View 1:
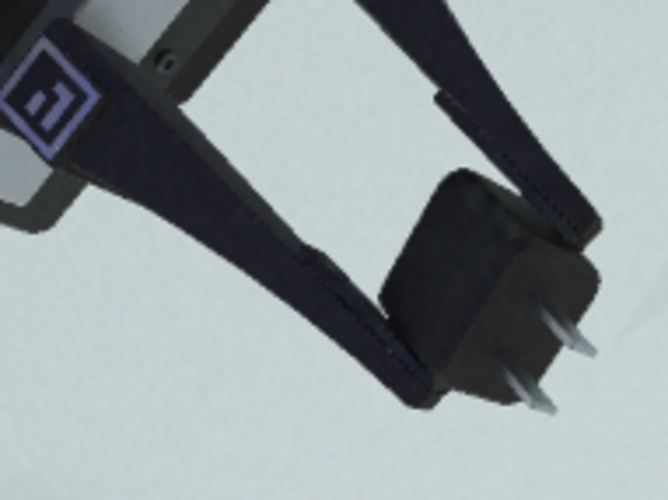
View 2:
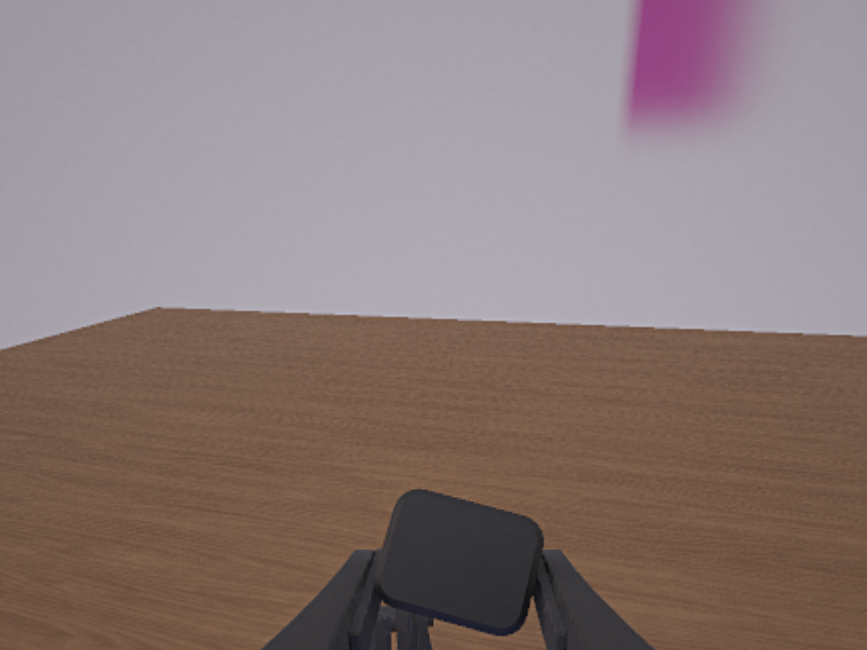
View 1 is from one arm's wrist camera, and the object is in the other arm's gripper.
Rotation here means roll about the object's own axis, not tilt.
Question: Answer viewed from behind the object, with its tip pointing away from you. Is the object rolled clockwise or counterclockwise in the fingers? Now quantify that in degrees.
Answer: 15° clockwise
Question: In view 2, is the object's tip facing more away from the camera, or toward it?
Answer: away
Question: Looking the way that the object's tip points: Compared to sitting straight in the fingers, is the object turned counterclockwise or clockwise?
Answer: clockwise
